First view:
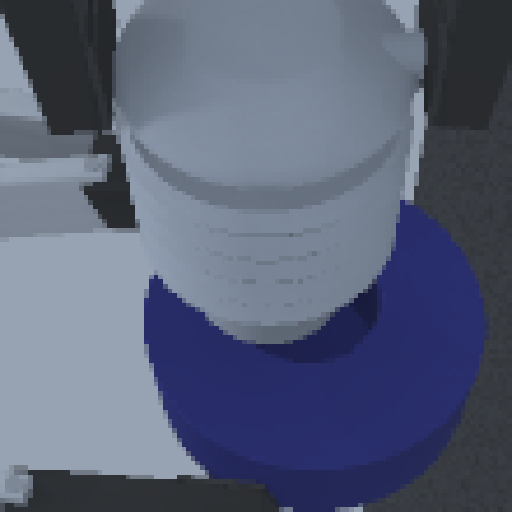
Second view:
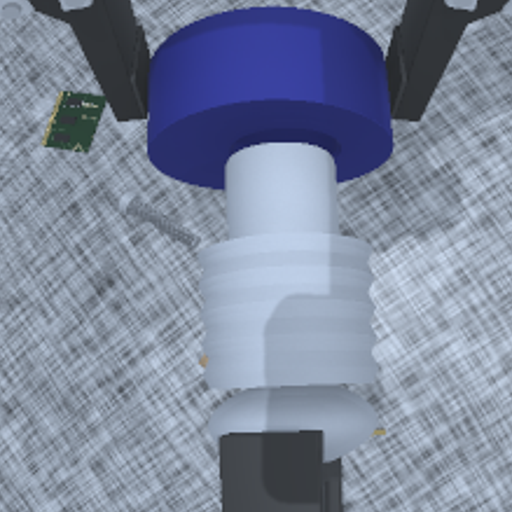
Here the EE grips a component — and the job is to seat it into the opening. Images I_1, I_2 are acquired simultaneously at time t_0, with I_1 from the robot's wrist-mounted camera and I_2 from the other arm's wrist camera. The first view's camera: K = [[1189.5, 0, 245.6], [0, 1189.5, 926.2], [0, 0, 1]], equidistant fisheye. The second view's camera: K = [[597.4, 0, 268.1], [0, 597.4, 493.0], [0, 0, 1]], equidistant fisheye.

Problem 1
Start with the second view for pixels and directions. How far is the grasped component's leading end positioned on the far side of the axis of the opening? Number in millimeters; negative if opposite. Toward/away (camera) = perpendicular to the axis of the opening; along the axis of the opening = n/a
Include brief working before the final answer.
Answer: The second view: tip at x=279, y=161, opening at x=285, y=150
The first view: tip at x=269, y=283, opening at x=307, y=295
Let g be the gap along the axis, d the offset away from the second view's camera, and s the offset to the right in the second view
s ≈ -1.7 mm
In the second view it looks 3.1 mm out along the axis: 0.92 g + 0.39 d = 3.1
In the first view it looks -7.8 mm across the axis (right is positive): 0.99 d + 0.12 s = -7.8
Solving: g = 6.6 mm, d = -7.7 mm
Answer: -7.7
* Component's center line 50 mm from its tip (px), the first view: x=266, y=147
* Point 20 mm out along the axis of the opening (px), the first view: x=308, y=249
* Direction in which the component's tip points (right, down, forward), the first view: [0.03, -0.04, 1.00]
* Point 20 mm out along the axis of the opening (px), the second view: x=287, y=214
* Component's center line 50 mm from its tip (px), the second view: x=289, y=337
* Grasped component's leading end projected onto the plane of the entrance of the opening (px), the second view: x=278, y=140
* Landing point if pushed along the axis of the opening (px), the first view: x=270, y=298
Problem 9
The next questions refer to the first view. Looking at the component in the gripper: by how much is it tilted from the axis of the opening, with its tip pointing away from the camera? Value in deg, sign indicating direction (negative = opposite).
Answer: -1
